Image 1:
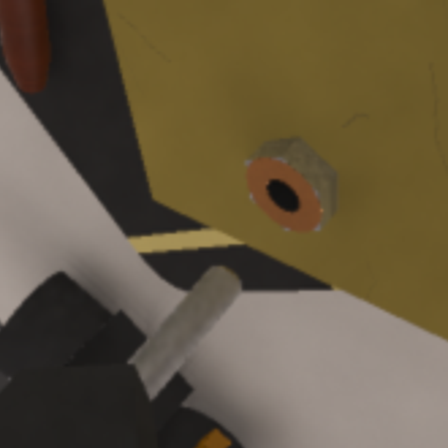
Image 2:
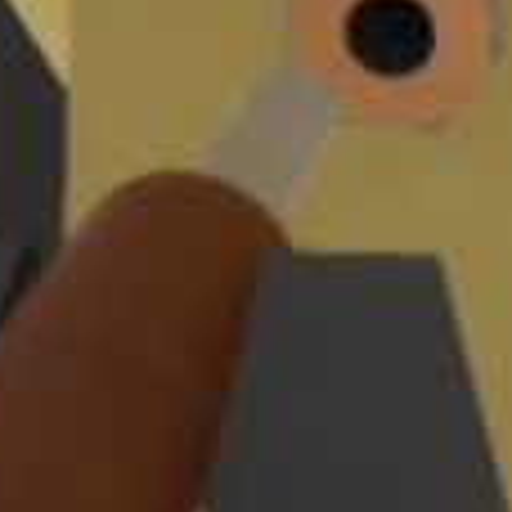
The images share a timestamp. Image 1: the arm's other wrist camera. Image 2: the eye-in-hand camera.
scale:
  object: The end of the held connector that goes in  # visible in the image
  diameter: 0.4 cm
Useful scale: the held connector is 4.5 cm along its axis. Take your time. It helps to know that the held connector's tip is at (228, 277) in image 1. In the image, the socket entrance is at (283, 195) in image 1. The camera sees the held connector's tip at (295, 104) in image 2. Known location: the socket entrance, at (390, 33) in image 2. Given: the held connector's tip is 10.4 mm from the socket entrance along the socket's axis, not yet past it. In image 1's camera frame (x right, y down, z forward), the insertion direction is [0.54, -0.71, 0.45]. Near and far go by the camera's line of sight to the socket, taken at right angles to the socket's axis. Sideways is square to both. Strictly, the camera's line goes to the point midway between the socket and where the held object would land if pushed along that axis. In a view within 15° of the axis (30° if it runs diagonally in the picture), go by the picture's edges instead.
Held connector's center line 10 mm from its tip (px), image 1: (169, 347)
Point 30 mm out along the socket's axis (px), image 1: (93, 401)
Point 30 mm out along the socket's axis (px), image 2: (266, 295)
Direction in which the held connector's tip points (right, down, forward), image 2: [0.04, -0.38, 0.92]
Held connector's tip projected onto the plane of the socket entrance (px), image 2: (335, 30)
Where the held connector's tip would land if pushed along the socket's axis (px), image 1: (286, 213)
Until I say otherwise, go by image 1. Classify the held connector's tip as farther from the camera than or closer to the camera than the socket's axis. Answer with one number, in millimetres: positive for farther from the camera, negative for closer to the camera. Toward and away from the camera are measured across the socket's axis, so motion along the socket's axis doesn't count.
2.0
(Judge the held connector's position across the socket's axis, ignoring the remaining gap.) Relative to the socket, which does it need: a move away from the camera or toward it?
toward
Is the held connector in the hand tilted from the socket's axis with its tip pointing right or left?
Left
